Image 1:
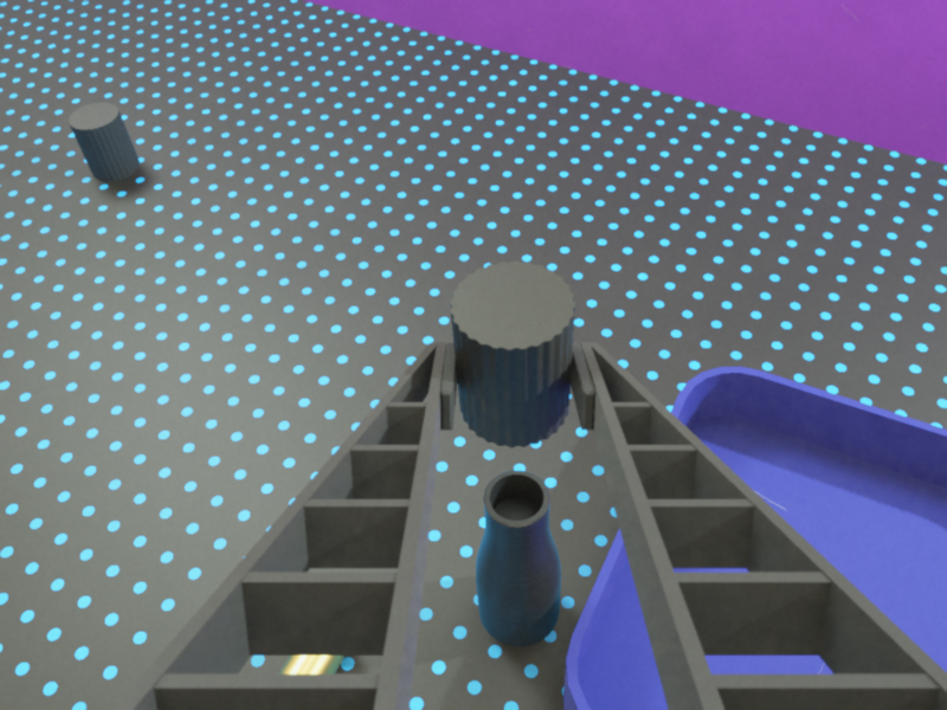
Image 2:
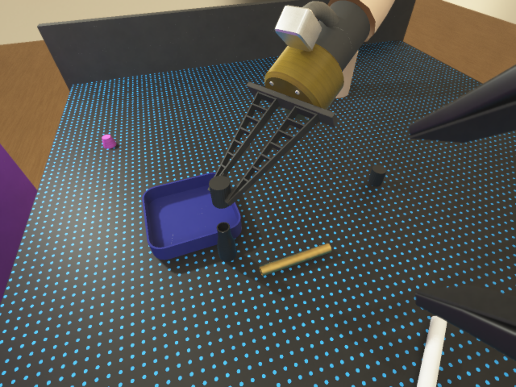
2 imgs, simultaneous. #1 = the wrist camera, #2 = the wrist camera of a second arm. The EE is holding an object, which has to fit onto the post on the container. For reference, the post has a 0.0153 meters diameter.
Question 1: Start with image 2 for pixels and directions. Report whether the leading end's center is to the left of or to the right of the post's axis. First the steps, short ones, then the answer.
Leading end at (222, 201), post at (223, 226)
Gap along the axis ≈ 40.3 mm
Pushed straight on, it lands at (225, 224)
Its miss has a component of 3.0 px to the right
Scale that way ≈ 0.87 px/mm
Offset = 3.0 / 0.87 = 3.4 mm
Answer: Right
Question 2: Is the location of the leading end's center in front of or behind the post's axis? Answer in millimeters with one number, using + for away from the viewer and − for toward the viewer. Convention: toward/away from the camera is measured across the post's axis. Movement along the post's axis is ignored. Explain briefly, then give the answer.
Image 2: leading end at (222, 201), post at (223, 226)
Image 1: leading end at (514, 402), post at (516, 497)
Let g be the gap along the axis, d the offset away from image 2's camera, and s the offset to the right in image 2
s ≈ 3.5 mm
In image 2 it looks 26.9 mm out along the axis: 0.62 g + 0.78 d - 0.01 s = 26.9
In image 1 it looks 17.9 mm out along the axis: 0.53 g - 0.48 d - 0.7 s = 17.9
Solving: g = 40.5 mm, d = 2.3 mm
Answer: 2.3
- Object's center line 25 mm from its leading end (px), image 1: (512, 311)
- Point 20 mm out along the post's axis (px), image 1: (515, 446)
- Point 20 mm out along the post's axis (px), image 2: (221, 215)
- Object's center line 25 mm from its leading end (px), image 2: (219, 184)
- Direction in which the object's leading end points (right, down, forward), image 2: [0.02, 0.70, 0.72]
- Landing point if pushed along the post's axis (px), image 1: (517, 512)
